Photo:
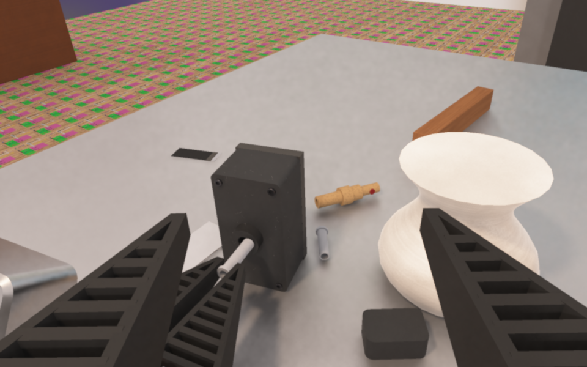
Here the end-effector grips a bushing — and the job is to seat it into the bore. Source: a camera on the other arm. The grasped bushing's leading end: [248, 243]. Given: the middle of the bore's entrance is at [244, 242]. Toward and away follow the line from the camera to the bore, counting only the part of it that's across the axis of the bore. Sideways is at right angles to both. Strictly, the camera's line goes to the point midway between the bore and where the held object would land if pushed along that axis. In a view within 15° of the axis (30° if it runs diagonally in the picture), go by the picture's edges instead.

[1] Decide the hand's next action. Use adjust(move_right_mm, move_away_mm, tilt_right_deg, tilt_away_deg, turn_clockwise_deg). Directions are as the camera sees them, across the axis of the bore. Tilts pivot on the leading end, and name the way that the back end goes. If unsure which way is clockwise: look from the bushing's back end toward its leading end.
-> adjust(-2.6, 3.6, 3, -2, 0)
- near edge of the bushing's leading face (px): [251, 239]
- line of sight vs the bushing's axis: 50°
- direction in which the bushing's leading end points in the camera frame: [0.40, -0.50, 0.76]
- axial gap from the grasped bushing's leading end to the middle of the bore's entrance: 1 mm
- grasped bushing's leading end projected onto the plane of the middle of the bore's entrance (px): [249, 242]
